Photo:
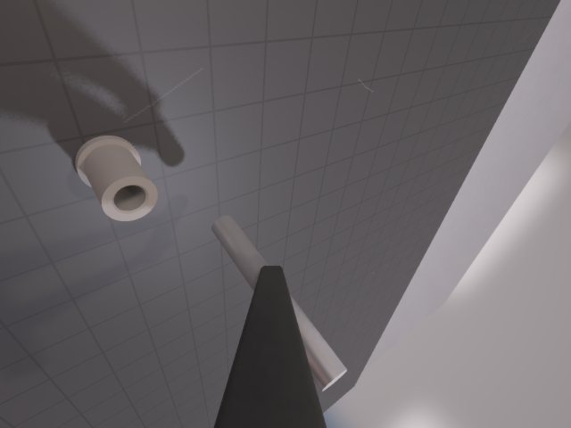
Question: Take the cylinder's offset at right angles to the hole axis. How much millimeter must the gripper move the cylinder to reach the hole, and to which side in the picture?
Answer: 20.8 mm to the left

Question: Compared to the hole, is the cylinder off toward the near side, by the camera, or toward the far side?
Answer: Toward the far side, 30.9 mm.

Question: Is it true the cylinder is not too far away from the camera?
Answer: No

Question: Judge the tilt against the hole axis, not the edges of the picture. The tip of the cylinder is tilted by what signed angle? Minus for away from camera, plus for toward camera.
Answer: +6°
